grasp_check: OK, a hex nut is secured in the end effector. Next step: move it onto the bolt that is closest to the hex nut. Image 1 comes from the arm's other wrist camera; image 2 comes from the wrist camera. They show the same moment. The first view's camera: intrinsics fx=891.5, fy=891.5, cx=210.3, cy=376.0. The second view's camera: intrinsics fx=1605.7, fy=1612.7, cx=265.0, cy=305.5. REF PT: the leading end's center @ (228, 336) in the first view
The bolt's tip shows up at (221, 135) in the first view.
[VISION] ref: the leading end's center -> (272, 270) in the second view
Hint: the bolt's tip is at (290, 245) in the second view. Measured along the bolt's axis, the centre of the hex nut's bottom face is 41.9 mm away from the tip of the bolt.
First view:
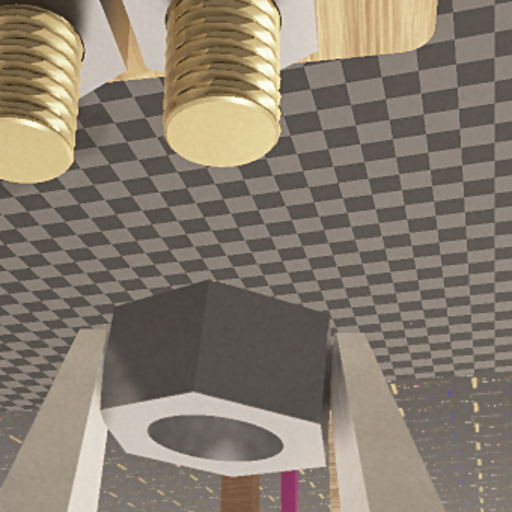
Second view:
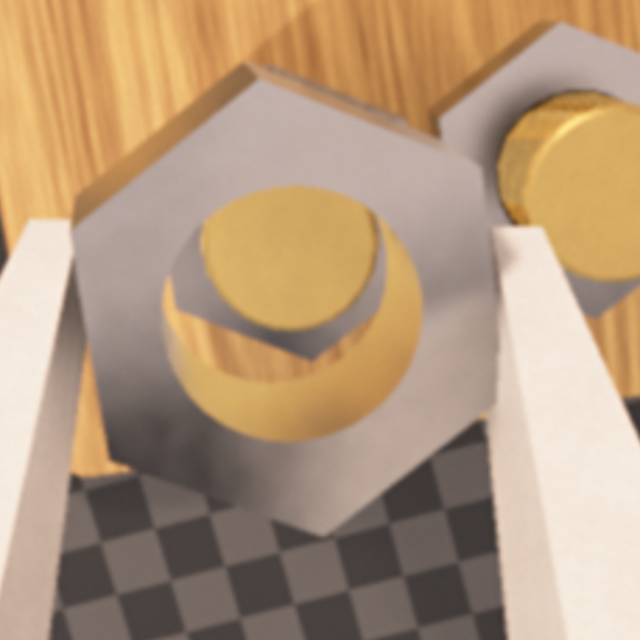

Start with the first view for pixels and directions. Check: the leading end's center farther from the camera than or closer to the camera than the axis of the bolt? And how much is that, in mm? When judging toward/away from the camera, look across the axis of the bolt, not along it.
Farther, 4 mm

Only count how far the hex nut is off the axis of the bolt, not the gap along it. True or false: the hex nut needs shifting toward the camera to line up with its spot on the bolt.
True

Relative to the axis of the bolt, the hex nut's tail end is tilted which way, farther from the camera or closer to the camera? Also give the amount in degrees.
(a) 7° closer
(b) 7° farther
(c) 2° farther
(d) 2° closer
d

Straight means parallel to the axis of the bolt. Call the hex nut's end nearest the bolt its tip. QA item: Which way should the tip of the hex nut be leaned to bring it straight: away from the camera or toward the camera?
The tip should be leaned 2° toward the camera.
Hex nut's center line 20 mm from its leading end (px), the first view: (215, 437)
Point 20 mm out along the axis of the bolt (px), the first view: (219, 224)
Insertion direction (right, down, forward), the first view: [0.02, -0.94, 0.35]
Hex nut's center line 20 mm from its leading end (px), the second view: (292, 315)
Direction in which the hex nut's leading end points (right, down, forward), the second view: [-0.09, -0.23, 0.97]
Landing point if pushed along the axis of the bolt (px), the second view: (276, 217)
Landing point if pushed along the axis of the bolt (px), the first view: (230, 146)
